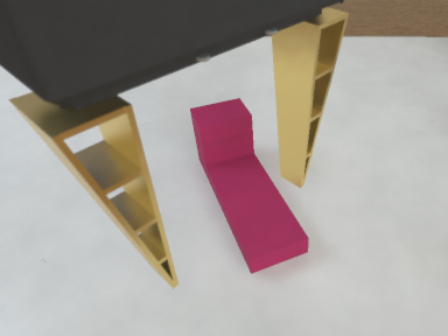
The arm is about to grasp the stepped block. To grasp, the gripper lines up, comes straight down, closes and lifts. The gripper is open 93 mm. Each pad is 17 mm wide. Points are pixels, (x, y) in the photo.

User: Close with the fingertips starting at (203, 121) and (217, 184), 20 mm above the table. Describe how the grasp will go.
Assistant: It's held firmly, and lifts cleanly.
